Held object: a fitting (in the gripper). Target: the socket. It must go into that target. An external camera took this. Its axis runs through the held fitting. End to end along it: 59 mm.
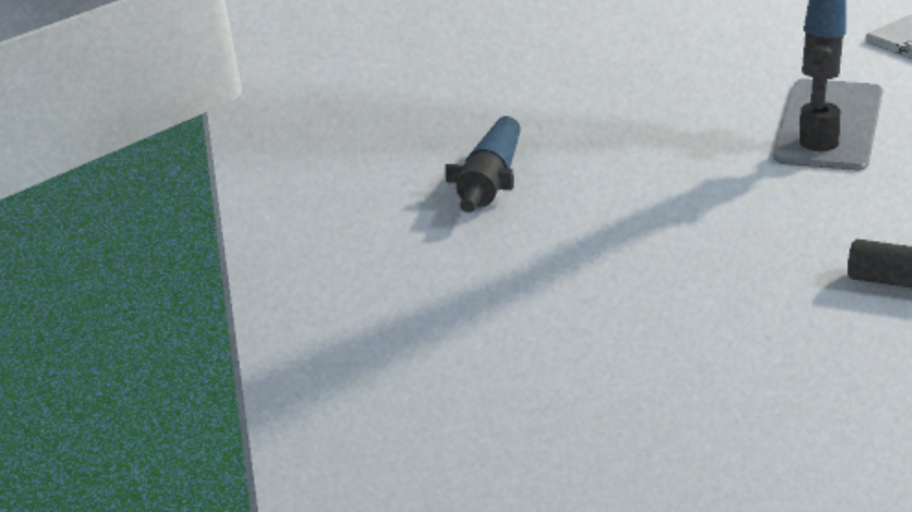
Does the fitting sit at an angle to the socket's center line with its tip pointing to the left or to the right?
left
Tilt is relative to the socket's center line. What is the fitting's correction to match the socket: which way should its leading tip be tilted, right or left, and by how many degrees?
Right, 3 degrees
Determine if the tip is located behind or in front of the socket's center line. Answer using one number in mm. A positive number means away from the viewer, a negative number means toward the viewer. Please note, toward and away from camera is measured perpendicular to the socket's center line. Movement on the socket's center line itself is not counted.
-1
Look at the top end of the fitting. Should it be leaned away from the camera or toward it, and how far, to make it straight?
Toward the camera, 8 degrees
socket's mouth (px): (820, 109)
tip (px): (817, 106)
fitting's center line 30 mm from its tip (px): (825, 21)
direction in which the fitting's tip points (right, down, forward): [-0.09, 0.87, 0.49]
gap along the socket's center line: 2 mm
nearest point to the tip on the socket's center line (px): (820, 104)
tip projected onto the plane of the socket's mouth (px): (817, 110)
